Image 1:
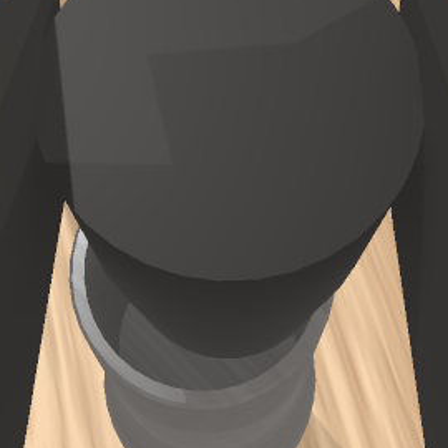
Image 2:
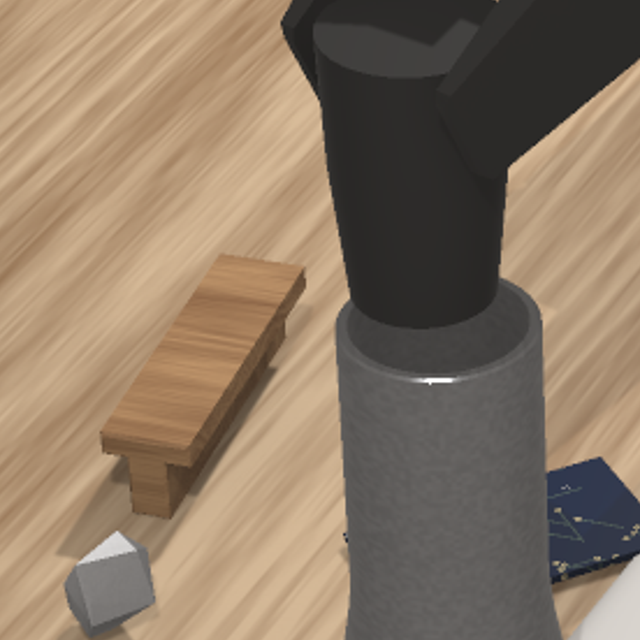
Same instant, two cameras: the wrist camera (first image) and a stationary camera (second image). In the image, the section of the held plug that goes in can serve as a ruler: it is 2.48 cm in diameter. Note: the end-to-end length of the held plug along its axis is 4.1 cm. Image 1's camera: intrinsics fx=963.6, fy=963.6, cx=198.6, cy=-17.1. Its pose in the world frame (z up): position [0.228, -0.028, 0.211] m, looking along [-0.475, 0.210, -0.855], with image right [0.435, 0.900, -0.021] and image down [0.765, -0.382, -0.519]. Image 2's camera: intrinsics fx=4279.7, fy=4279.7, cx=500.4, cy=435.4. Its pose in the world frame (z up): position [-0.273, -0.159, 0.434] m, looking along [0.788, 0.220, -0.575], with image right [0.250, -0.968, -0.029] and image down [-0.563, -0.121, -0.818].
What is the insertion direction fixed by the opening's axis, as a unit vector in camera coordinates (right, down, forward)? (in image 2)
[0.03, 0.82, 0.57]
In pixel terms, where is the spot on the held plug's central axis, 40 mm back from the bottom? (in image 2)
(412, 36)
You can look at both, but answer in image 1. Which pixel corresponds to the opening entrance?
(202, 264)
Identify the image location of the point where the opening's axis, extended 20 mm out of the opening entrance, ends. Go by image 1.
(198, 204)
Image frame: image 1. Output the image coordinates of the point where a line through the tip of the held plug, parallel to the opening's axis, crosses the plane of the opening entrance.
(226, 265)
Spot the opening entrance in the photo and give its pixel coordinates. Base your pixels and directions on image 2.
(438, 321)
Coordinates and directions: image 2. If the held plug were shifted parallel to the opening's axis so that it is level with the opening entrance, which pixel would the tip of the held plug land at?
(425, 315)
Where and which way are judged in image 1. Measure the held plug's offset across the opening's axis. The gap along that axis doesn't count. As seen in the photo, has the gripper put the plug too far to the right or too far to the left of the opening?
It has put it too far to the right.
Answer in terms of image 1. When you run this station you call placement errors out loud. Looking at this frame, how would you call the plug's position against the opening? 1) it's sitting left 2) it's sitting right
2
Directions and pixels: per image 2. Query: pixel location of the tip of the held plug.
(423, 287)
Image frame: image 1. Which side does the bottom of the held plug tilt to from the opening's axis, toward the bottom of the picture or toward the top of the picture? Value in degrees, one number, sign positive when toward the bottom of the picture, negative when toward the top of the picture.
0
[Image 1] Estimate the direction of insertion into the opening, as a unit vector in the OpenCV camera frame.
[0.02, 0.52, 0.85]
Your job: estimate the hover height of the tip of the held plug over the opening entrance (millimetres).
4.6 mm
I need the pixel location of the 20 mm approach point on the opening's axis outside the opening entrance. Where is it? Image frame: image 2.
(432, 199)
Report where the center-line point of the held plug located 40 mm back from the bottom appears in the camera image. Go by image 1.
(228, 90)
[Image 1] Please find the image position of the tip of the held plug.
(226, 253)
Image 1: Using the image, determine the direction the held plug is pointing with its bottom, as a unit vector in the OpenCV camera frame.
[0.02, 0.52, 0.85]
